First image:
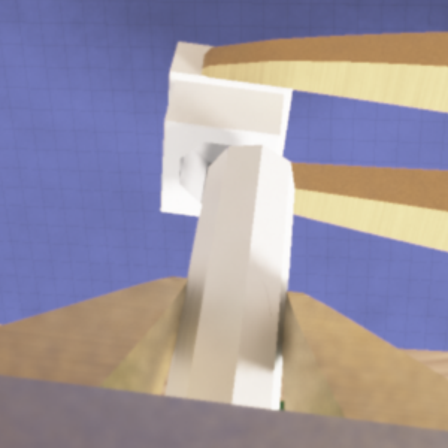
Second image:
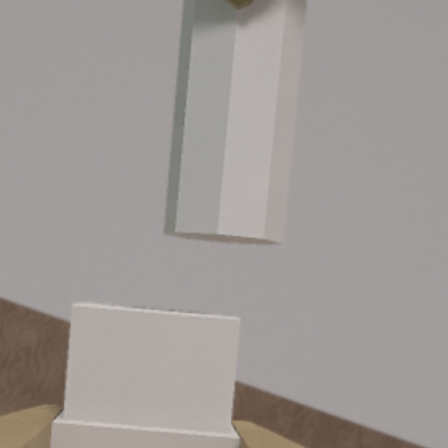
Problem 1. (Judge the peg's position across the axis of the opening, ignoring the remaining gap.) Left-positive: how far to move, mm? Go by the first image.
7 mm

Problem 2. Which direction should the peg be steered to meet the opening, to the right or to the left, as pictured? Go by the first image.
It should be steered to the left.

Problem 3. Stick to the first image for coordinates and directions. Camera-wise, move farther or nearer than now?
Farther

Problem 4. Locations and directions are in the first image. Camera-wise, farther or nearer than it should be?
Nearer
